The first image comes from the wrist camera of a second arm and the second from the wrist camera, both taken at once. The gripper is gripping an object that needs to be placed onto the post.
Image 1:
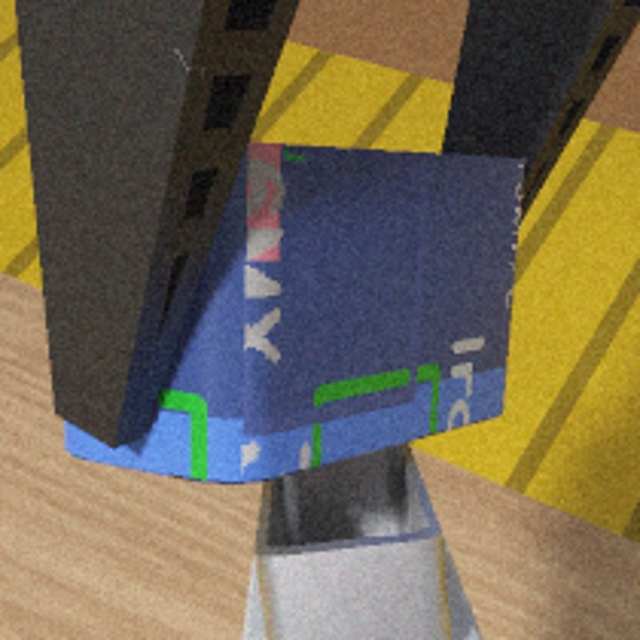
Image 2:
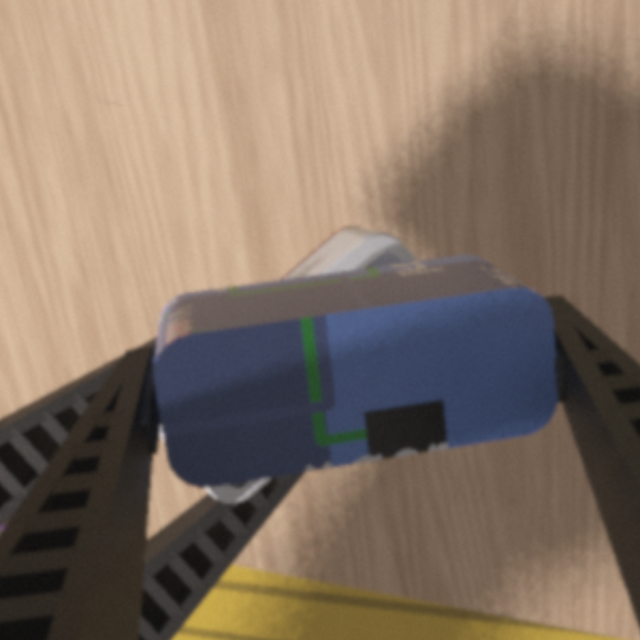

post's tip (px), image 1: x=341, y=486
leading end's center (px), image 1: x=308, y=430
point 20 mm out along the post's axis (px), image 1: x=315, y=261
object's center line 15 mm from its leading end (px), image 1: x=313, y=267
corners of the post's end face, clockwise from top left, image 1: x=267, y=450, x=405, y=434, x=444, y=537, x=252, y=559
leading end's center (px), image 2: x=335, y=337
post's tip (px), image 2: x=307, y=378
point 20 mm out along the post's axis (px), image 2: x=311, y=402
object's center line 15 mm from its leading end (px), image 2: x=350, y=364
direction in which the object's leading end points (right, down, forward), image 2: [-0.16, -0.20, 0.97]
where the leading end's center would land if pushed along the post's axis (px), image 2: x=334, y=334
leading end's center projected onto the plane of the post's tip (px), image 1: x=313, y=473

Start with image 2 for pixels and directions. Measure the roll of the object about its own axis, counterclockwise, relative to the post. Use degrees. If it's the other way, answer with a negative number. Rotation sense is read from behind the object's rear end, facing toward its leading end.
-33

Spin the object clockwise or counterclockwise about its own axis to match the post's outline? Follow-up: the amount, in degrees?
33° counterclockwise

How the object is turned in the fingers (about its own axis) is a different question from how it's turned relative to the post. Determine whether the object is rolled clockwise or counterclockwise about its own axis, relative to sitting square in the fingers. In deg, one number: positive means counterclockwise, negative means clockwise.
-1

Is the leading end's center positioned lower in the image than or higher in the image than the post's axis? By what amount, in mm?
7 mm higher

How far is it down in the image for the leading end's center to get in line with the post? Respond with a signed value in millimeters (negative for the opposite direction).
7

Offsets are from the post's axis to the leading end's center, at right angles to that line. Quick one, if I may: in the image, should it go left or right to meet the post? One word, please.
left

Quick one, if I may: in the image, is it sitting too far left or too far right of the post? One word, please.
right

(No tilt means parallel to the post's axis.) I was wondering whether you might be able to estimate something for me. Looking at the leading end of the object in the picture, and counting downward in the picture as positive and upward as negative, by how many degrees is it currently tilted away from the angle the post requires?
-7°

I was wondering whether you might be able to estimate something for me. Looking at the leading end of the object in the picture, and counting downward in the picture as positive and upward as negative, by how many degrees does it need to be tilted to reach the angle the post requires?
+7°

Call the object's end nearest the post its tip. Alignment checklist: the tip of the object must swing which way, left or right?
right

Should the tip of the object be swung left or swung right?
It should be swung right.
